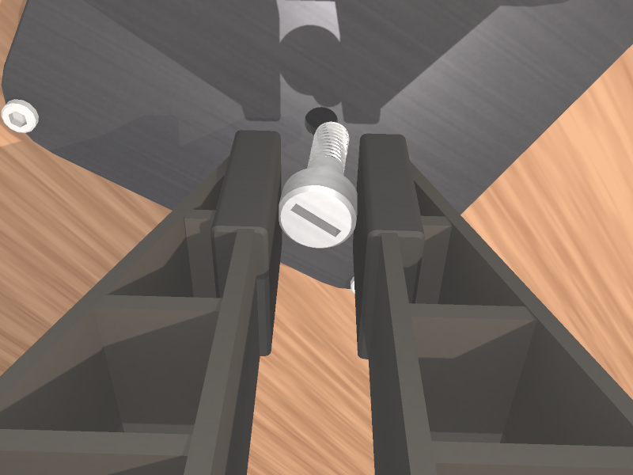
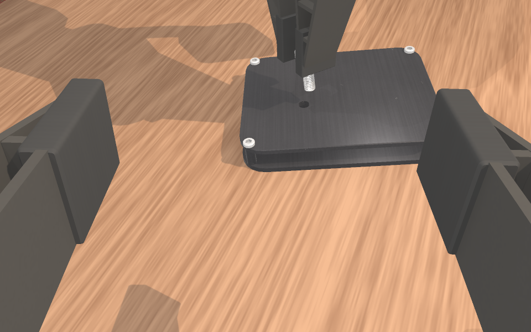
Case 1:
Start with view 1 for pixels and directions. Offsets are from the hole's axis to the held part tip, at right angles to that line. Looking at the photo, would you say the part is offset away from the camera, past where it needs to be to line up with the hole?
No

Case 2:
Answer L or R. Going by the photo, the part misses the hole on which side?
R

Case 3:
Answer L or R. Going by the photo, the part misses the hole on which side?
R

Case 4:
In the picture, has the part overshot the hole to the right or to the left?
It has overshot to the right.

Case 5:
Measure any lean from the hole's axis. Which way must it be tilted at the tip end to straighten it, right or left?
left

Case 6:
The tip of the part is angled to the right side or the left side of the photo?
It is angled to the right side.

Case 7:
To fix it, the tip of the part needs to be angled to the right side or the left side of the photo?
It needs to be angled to the left side.
